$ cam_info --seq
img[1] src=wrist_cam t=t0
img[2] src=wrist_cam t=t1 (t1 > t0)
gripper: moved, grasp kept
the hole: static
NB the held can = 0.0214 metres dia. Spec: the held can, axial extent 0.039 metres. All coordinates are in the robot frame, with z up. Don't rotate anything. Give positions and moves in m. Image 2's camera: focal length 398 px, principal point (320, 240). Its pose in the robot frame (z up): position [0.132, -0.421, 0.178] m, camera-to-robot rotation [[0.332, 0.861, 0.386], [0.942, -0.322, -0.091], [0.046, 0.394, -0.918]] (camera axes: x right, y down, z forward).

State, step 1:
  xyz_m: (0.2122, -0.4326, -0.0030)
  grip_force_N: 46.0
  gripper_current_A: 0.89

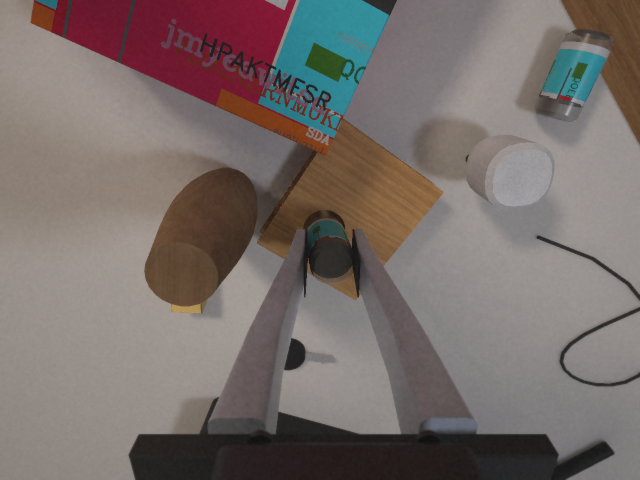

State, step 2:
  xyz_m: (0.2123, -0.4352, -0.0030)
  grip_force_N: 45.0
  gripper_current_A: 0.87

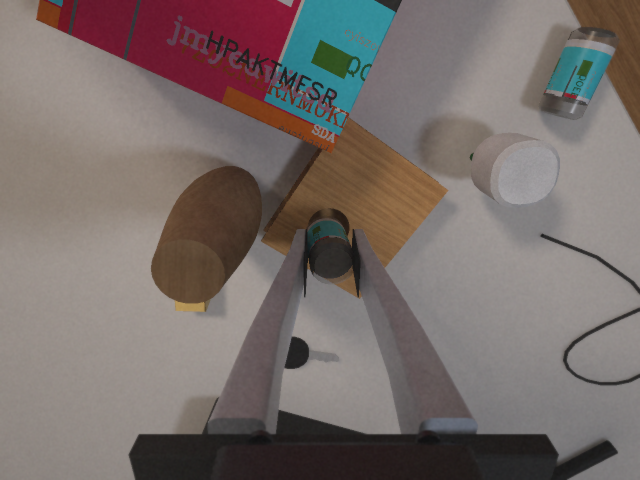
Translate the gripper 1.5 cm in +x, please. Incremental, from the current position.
(0.0150, 0.0000, 0.0000)
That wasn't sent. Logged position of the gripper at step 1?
(0.2122, -0.4326, -0.0030)
